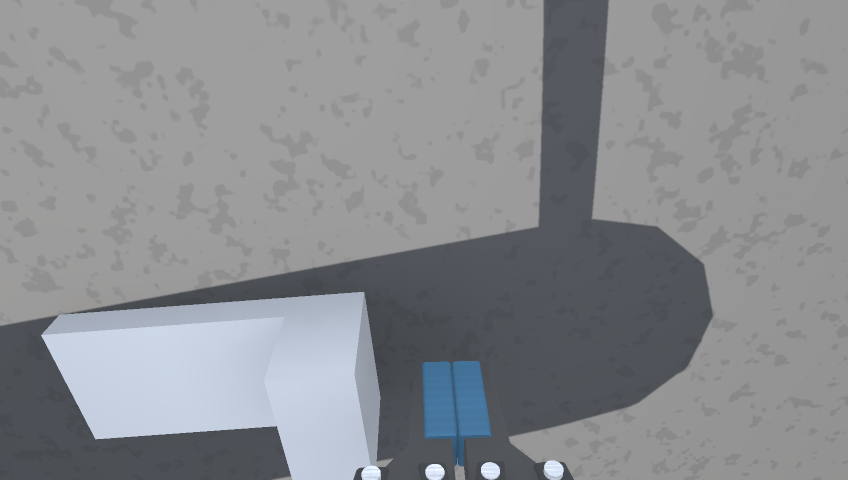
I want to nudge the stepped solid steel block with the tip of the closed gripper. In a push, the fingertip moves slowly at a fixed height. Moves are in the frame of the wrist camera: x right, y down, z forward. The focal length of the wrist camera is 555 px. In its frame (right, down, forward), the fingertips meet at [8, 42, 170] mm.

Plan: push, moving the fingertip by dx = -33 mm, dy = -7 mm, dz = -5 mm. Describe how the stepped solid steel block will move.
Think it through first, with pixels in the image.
The push goes from [450, 376] to [342, 355].
In the image, it goes mostly left.
The center of mass is at [263, 381]. Projected to the push's height, it's at [260, 390].
The push's line passes above the center of mass.
Pushing left, above the center of mass, turns it counterclockwise.
Answer: It slides, and turns counterclockwise by about 10° (seen from above).

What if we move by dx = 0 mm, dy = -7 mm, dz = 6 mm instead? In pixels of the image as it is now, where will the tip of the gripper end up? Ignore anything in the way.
[449, 349]

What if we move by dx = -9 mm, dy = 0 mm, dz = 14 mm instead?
[420, 366]

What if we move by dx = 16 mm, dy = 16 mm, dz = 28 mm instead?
[490, 402]

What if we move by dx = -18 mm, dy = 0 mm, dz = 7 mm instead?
[392, 371]
